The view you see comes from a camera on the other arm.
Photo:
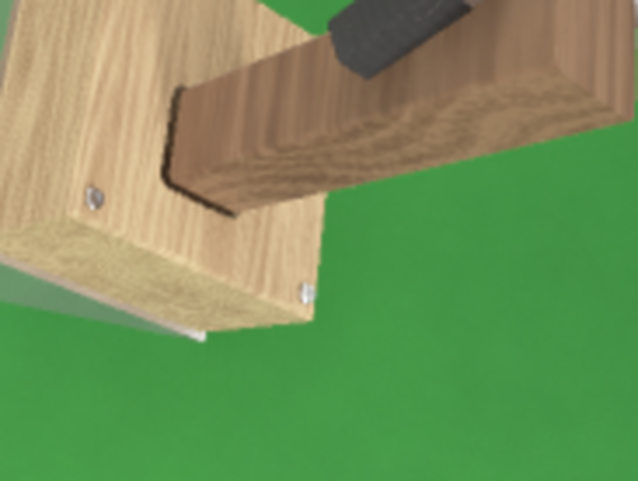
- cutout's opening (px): [207, 152]
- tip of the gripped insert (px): [212, 151]
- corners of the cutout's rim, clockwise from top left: [176, 85], [249, 125], [237, 219], [161, 182]
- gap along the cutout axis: 1.6 mm
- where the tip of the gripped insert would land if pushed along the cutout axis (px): [207, 152]
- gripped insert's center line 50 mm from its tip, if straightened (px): [400, 92]
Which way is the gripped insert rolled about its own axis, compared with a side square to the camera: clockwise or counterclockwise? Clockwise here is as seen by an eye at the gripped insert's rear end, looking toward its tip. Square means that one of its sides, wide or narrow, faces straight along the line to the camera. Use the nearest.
clockwise
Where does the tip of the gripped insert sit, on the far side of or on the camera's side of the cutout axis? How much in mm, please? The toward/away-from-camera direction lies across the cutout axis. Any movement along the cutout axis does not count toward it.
0.0 mm
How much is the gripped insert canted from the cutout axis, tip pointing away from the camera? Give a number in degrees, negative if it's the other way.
0
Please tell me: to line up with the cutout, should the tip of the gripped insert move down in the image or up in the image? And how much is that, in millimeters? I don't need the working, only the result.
0.0 mm
